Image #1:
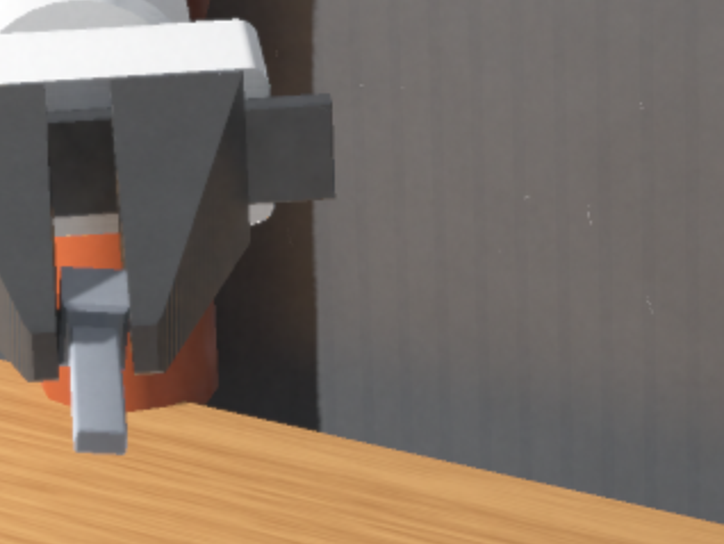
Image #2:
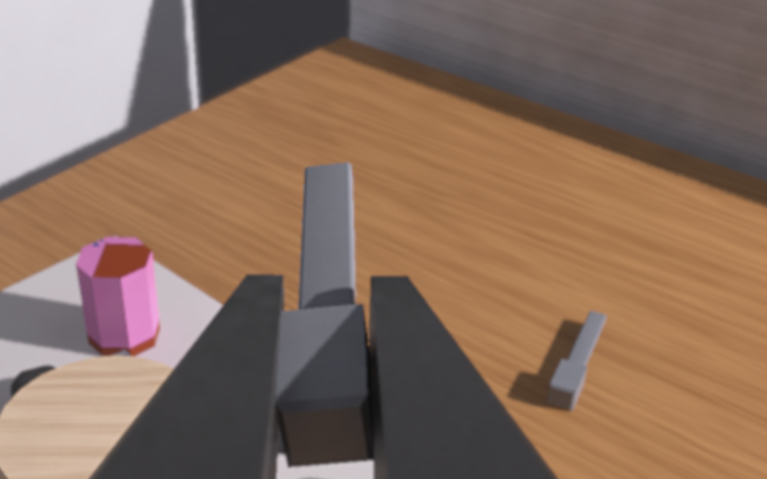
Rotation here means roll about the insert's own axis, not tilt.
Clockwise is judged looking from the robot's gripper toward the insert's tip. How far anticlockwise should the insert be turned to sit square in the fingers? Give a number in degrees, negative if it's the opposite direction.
-7.6

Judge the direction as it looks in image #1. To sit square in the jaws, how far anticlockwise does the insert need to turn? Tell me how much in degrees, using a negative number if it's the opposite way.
7.6

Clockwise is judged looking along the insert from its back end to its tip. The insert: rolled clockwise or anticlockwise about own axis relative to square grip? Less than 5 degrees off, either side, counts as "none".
anticlockwise
